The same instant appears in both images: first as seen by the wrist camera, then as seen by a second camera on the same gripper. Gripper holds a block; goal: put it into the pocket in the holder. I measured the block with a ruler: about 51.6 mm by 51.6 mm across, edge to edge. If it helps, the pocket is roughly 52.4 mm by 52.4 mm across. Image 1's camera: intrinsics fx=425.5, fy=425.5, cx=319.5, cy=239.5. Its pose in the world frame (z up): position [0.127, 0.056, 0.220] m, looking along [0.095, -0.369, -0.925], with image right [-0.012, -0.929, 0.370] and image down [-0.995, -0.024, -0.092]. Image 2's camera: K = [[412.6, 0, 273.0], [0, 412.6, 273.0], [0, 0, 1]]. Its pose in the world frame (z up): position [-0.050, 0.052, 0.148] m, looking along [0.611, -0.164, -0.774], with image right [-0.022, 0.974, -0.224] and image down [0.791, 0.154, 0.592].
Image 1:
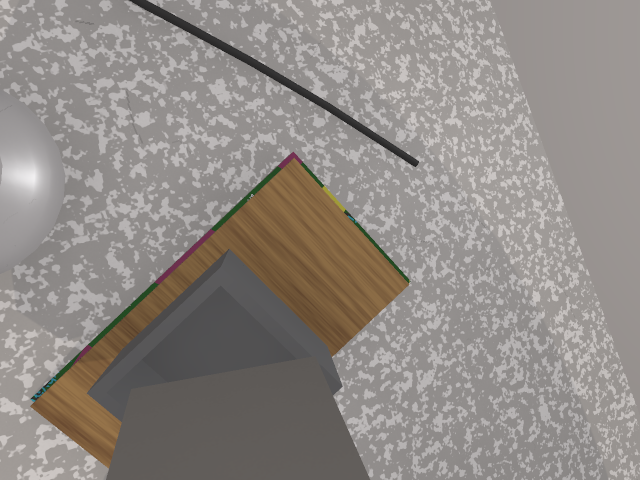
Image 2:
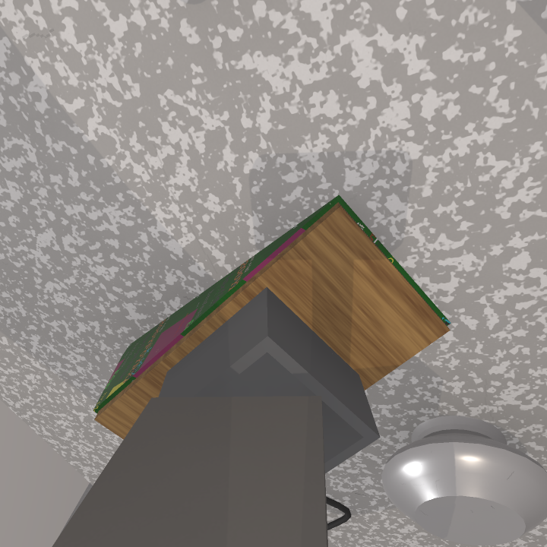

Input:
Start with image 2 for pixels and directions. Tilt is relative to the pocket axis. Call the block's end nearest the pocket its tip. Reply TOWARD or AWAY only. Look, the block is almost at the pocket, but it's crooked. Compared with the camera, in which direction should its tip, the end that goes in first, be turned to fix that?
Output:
TOWARD
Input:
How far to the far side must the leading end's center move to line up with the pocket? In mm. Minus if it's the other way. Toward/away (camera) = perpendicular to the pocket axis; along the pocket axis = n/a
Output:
7.3
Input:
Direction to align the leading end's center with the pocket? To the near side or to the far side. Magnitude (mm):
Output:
Far side, 7.3 mm
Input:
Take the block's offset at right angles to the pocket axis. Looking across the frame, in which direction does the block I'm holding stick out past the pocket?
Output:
To the left.
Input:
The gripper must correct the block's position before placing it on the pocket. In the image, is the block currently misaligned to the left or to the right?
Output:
To the left
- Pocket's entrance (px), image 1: (219, 389)
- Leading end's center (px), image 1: (236, 444)
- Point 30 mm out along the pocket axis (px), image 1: (209, 442)
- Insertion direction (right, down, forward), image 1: [-0.13, -0.15, 0.98]
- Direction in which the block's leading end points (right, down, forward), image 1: [-0.25, -0.28, 0.93]
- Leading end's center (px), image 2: (242, 467)
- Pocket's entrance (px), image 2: (264, 436)
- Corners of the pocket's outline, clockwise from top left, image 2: (162, 435), (267, 352), (363, 437), (261, 505)
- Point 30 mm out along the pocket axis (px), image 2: (264, 512)
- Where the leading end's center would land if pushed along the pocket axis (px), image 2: (245, 420)
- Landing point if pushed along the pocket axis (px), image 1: (240, 408)
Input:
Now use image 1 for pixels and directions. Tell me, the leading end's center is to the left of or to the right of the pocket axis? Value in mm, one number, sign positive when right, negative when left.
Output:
7.8
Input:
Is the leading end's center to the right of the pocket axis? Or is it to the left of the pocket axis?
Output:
Right
